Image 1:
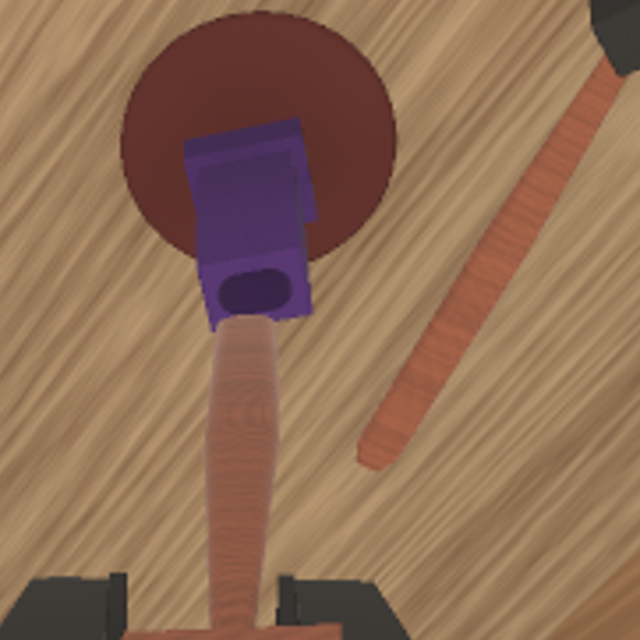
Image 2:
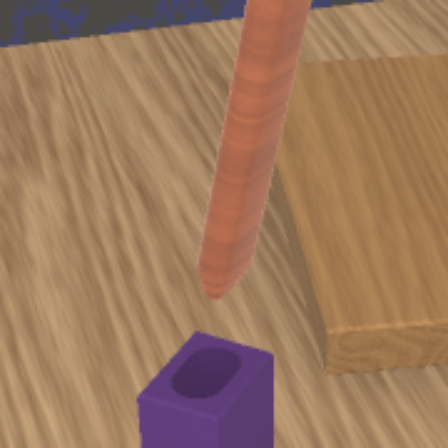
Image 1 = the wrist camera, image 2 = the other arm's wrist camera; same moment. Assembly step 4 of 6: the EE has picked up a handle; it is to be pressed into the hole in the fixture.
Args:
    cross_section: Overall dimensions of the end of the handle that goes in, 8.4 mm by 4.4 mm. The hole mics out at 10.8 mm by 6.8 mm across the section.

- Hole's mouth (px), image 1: [255, 292]
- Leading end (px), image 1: [247, 324]
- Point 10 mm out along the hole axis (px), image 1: [256, 325]
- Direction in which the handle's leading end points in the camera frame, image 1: [0.07, -0.35, 0.93]
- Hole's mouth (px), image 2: [206, 372]
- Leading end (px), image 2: [219, 287]
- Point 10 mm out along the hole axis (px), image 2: [203, 304]
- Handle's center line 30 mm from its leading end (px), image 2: [265, 66]
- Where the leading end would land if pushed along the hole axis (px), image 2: [222, 371]
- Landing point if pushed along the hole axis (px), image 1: [245, 283]
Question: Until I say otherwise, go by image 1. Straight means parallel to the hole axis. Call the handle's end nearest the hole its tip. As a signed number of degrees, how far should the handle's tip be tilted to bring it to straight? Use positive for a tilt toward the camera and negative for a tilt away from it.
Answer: +12°
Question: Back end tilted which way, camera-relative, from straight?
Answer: Toward the camera.
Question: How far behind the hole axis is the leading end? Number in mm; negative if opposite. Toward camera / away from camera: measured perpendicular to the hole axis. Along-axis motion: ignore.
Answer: -1.5
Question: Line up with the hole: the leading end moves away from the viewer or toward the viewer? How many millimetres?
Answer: Away, 1.5 mm
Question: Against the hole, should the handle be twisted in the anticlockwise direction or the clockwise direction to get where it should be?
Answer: anticlockwise
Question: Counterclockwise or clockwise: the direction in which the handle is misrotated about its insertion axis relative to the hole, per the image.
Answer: clockwise
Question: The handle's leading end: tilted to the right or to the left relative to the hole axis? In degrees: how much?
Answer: Right, 1°
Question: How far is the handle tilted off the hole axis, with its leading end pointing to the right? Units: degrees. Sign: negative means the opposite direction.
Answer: 1
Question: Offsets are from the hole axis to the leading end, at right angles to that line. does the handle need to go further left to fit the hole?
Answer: no
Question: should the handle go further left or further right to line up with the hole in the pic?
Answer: further right
